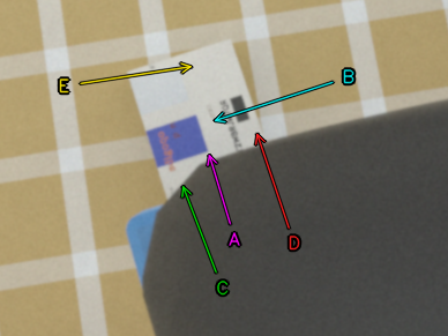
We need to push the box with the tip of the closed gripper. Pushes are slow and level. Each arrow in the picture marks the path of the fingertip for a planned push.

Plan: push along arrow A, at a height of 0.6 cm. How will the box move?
It slides along with almost no turn.
